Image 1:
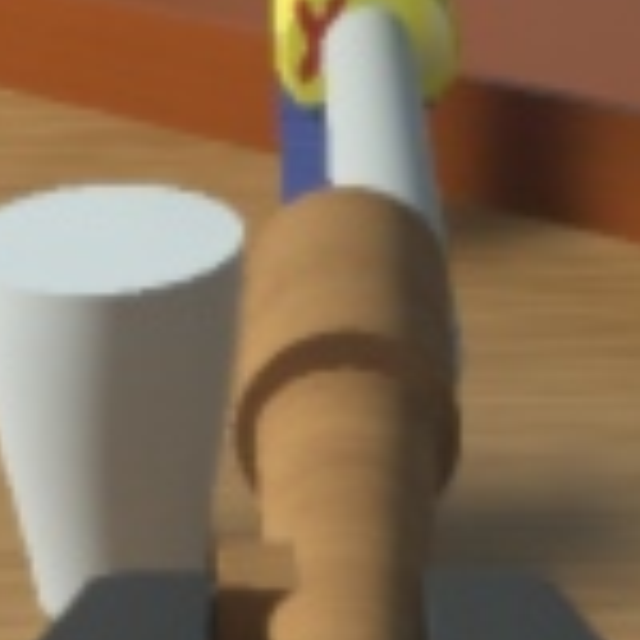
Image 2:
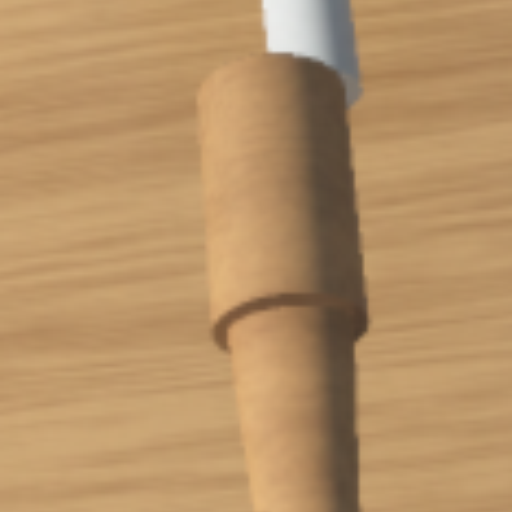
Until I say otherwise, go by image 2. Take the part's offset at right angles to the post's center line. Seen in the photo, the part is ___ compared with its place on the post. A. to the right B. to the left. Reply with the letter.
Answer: B
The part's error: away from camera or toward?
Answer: Toward the camera.
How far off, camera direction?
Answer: 7.0 mm too close to the camera.
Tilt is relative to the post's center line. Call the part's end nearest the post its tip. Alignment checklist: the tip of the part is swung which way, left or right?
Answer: right
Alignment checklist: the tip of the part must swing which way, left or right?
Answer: left
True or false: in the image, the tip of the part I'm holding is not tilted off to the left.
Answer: True
